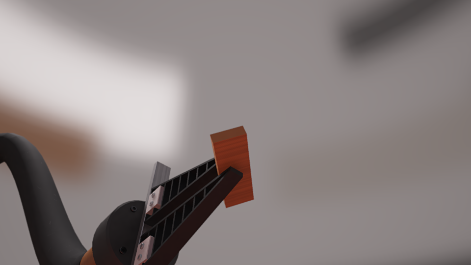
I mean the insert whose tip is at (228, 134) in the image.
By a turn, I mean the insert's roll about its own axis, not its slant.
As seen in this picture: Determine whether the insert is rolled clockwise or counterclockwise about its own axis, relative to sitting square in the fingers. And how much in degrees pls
Counterclockwise, 17 degrees
